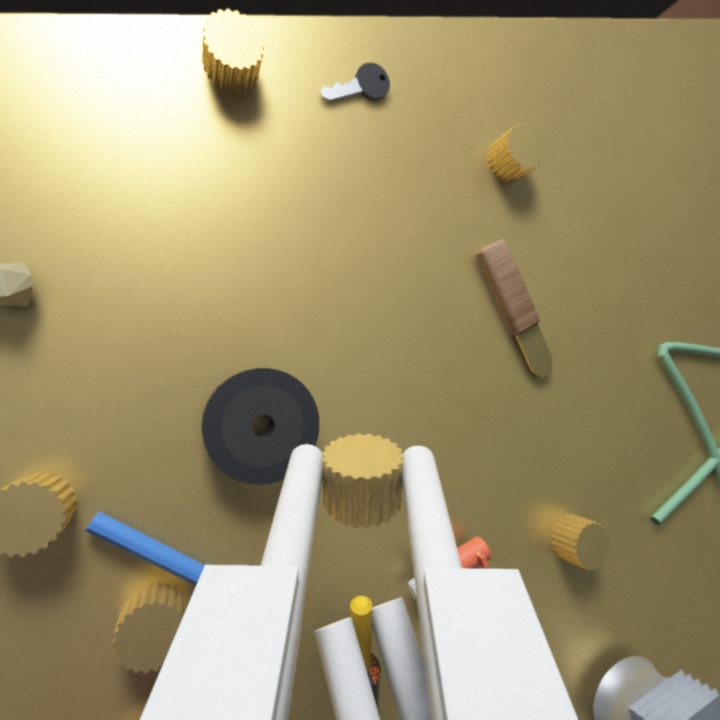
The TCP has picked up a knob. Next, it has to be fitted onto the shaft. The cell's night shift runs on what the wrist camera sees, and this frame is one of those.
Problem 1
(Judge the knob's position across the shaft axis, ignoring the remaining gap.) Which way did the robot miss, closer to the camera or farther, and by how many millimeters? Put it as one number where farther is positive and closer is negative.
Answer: +24 mm
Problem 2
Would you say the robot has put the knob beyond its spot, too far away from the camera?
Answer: Yes
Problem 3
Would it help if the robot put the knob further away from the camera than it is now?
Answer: No
